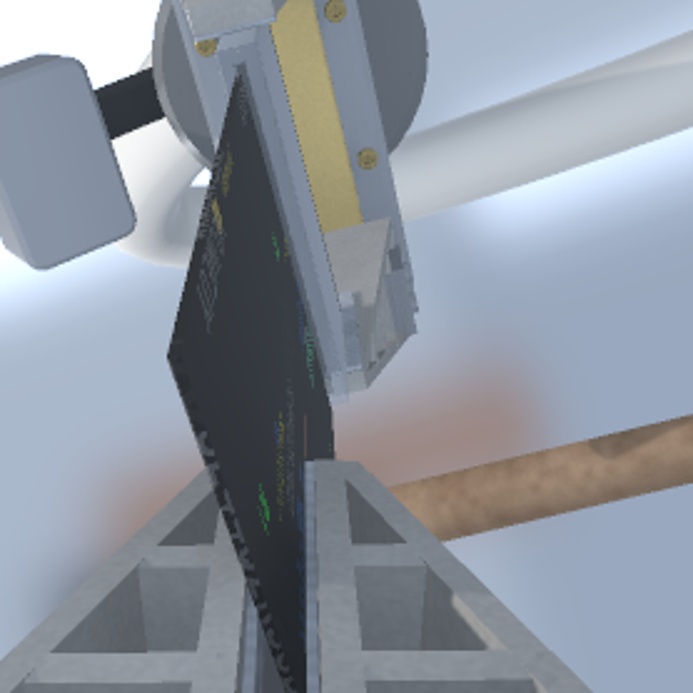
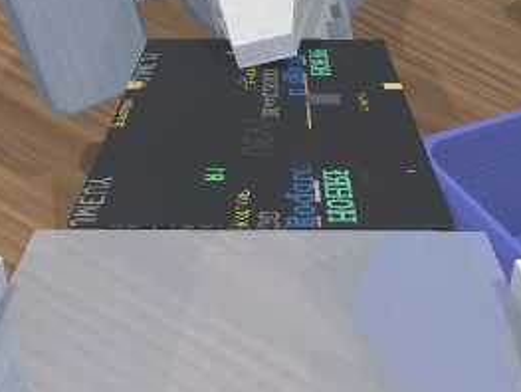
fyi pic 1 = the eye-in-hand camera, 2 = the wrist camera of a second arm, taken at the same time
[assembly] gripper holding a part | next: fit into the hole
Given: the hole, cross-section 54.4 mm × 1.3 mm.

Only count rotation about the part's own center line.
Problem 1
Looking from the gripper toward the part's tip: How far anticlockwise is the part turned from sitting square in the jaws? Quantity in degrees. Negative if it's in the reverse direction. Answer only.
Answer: 14
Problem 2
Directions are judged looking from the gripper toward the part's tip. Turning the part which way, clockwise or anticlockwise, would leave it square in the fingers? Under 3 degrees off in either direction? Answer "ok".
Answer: Clockwise
